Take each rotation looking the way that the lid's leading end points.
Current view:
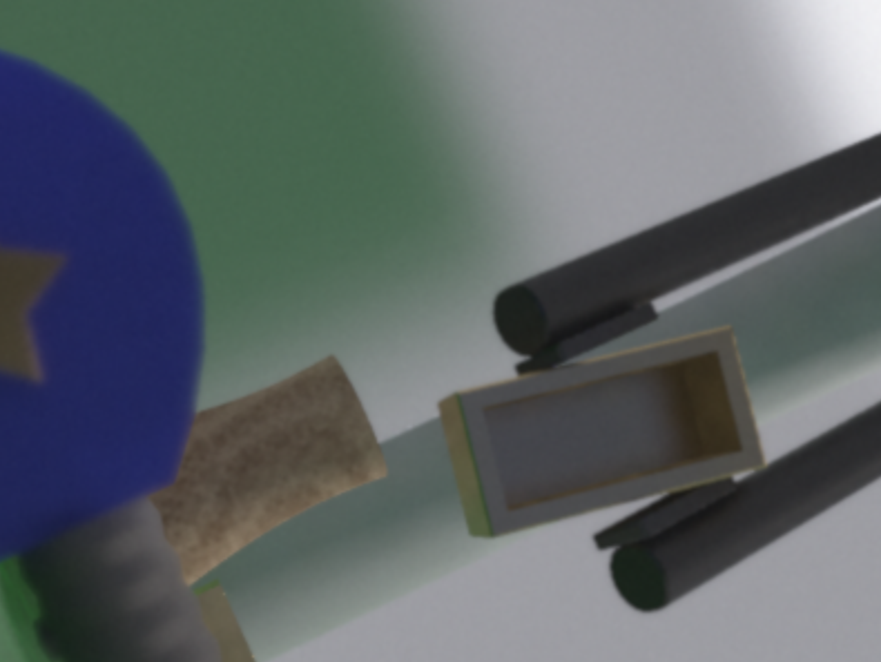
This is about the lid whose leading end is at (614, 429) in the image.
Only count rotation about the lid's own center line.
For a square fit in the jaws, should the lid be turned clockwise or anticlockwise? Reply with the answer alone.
Clockwise
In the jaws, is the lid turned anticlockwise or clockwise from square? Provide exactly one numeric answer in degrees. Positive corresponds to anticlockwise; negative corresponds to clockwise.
11
